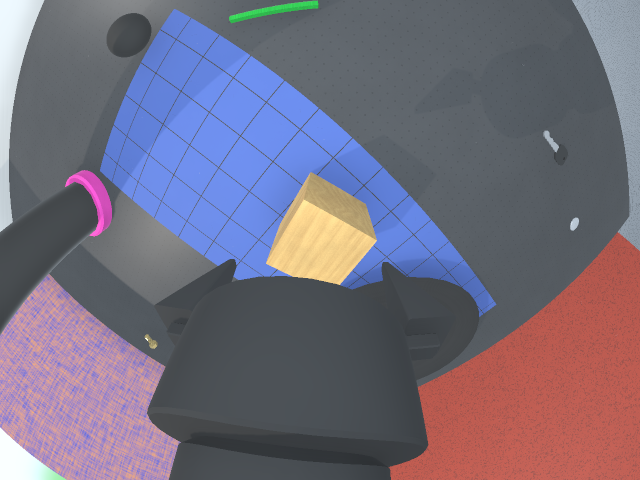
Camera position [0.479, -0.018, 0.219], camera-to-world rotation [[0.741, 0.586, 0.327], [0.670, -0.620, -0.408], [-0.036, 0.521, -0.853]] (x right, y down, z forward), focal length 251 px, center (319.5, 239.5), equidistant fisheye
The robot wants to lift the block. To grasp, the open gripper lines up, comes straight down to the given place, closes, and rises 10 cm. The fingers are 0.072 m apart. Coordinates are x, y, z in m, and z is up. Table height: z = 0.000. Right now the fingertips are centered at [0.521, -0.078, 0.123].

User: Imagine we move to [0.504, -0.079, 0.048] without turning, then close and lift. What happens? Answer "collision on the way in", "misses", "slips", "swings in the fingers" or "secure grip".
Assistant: slips

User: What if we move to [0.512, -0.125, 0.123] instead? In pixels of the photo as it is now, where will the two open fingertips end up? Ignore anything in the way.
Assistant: [189, 297] and [306, 305]

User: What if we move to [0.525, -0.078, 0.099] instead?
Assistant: [253, 241] and [379, 243]
